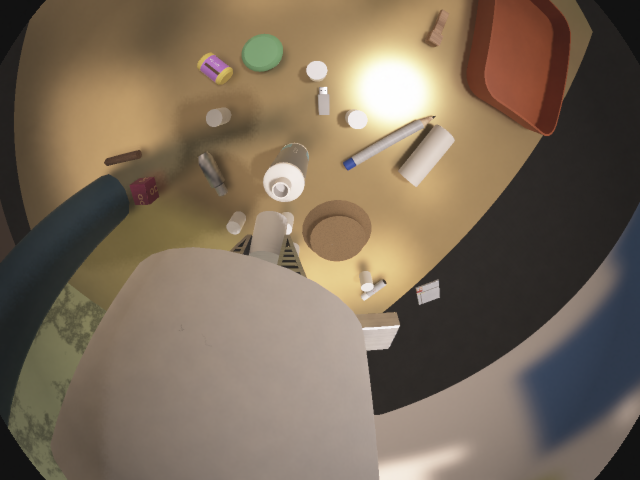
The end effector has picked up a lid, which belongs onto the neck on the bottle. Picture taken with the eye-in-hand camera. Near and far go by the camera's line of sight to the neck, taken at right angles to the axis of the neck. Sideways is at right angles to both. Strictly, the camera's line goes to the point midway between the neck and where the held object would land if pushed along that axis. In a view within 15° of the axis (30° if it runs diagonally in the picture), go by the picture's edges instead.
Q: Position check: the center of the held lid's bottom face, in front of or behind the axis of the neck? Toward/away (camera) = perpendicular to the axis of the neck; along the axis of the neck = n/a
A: behind
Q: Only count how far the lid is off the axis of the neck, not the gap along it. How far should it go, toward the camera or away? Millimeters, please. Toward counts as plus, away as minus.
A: +2.5 mm
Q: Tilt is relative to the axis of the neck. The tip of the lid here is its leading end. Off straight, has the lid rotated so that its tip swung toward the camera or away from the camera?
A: Toward the camera
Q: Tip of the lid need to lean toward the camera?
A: No
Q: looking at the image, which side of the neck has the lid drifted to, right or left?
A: right
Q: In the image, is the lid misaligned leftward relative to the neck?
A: No
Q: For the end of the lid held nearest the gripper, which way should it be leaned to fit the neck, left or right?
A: left
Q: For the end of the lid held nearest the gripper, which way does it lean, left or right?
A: right
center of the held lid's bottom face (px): (271, 220)
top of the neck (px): (280, 190)
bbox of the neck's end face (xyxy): [271, 182, 289, 198]
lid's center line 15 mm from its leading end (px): (268, 244)
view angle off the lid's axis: 54.8°
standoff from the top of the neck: 34.1 mm
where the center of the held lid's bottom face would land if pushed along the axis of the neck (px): (281, 194)
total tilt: 23.0°
